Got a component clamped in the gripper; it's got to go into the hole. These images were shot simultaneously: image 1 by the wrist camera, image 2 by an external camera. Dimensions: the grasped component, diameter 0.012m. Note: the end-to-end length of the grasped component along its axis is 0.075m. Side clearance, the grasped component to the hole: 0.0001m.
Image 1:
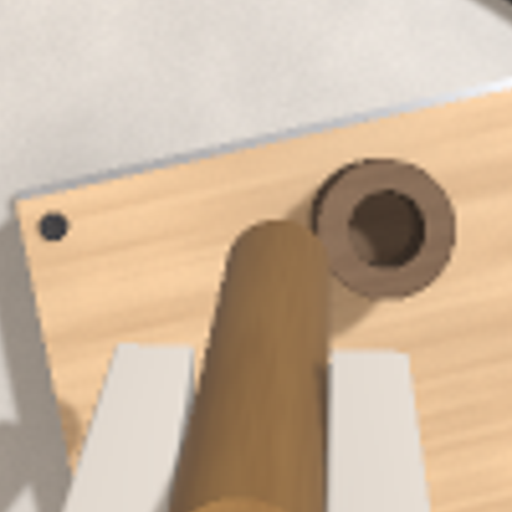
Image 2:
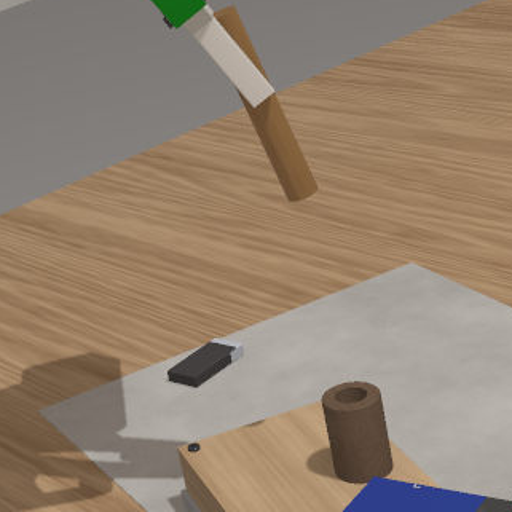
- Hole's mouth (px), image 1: [387, 229]
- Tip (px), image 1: [278, 270]
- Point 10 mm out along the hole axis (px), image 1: [392, 232]
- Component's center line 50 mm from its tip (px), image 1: [256, 443]
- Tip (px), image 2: [303, 193]
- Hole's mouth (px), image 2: [350, 395]
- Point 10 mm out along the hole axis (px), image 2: [346, 371]
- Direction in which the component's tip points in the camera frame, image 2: [0.44, 0.87, 0.21]
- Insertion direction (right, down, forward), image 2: [0.22, 0.93, 0.29]
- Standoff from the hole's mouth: 75 mm
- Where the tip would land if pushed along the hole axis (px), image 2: [336, 374]
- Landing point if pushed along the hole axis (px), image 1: [266, 241]
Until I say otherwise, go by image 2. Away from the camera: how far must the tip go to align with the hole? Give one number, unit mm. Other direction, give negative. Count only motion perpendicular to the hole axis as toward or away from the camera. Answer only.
-18
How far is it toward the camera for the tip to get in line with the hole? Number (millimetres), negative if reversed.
+18
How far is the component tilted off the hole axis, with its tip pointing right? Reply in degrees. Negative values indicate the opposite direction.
+13.7
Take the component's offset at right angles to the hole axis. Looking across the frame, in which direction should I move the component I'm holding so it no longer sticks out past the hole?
To the right.
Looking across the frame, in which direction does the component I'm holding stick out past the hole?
To the left.
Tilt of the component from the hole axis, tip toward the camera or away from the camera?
Toward
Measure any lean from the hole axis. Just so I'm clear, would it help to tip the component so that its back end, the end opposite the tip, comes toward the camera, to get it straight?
Yes
